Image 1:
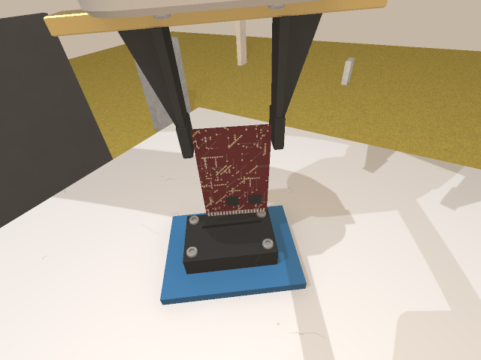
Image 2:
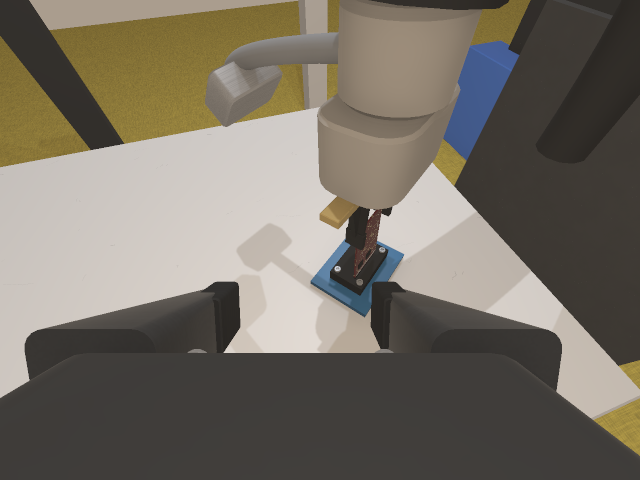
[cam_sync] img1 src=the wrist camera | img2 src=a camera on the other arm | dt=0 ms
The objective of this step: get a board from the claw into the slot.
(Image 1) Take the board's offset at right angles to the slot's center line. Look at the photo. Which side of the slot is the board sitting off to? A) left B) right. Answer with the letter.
B
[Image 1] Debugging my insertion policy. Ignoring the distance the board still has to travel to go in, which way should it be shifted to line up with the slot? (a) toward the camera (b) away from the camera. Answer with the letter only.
a
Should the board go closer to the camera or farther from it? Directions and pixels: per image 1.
Closer
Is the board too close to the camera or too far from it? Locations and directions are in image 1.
Too far
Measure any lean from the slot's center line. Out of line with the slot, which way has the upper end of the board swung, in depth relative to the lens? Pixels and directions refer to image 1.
Toward the lens
